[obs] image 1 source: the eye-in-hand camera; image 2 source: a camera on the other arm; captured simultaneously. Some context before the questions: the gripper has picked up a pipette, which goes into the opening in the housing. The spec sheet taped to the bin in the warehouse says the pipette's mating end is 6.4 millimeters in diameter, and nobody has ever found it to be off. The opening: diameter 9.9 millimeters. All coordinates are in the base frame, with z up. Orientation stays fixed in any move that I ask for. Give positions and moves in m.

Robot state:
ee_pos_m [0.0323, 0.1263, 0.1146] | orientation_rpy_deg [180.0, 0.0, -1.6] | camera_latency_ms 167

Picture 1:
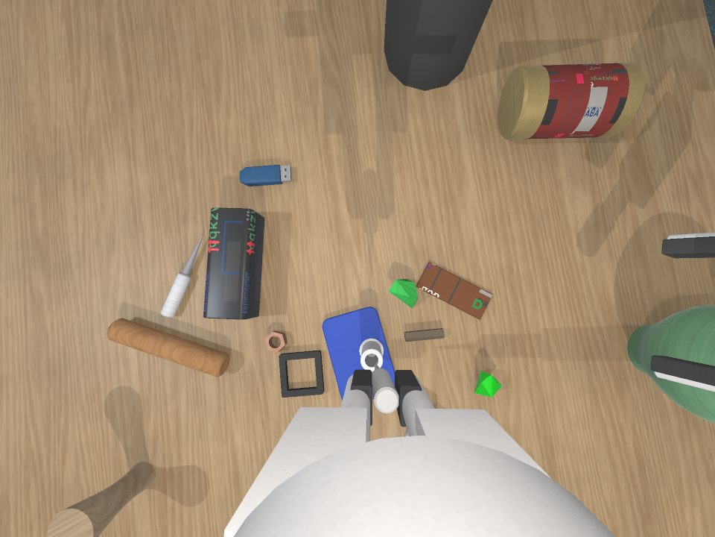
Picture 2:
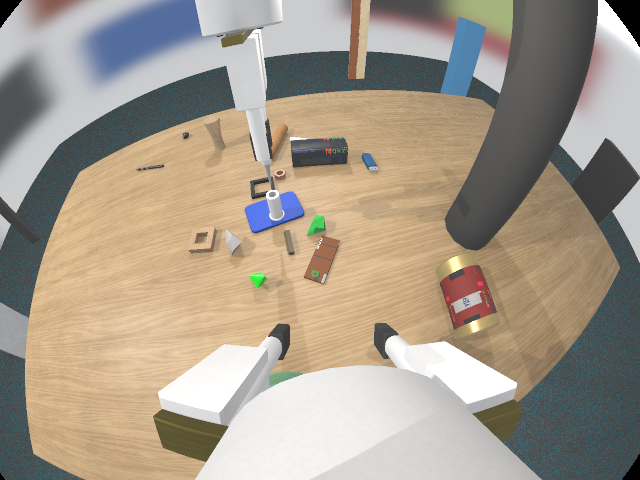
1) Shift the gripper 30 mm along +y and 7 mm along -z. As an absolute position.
[0.0323, 0.1563, 0.1076]
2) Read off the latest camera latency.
167 ms
